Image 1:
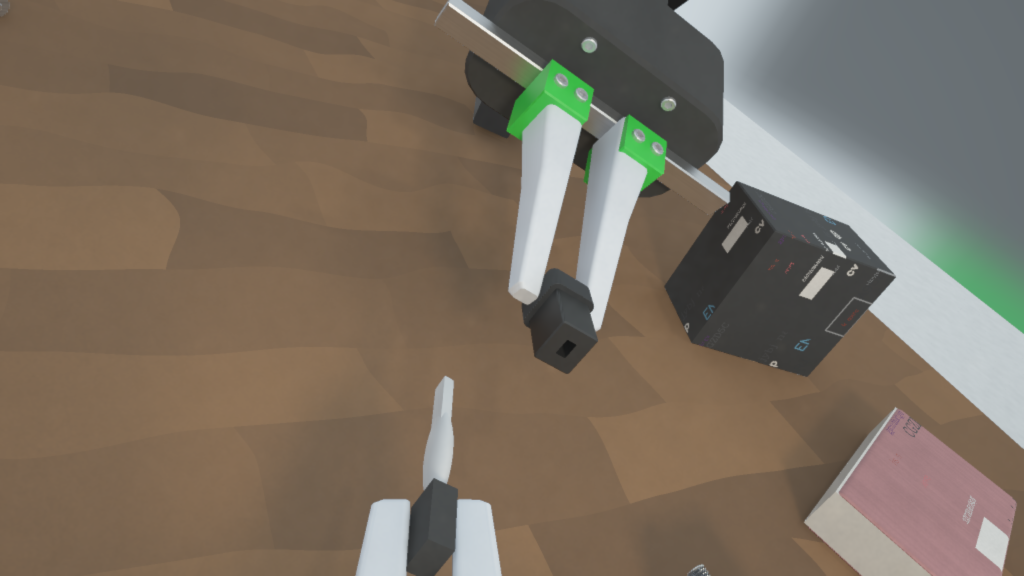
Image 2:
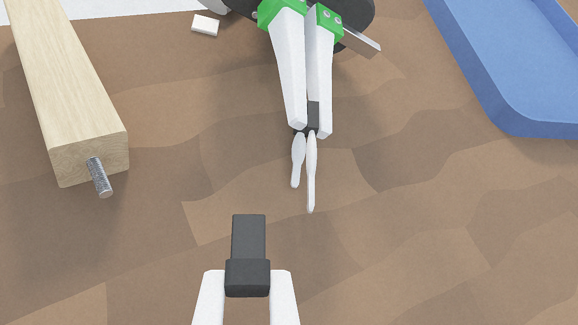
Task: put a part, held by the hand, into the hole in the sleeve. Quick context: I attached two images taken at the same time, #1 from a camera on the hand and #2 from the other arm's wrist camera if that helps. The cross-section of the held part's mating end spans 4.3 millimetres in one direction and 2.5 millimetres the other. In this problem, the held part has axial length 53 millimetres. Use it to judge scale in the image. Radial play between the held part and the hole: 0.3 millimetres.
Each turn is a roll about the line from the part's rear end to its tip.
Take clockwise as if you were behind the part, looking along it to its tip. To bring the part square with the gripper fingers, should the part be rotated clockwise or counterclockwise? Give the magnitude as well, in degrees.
29° counterclockwise

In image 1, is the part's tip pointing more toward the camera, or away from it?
Away

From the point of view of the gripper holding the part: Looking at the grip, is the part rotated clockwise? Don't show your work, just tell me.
Yes
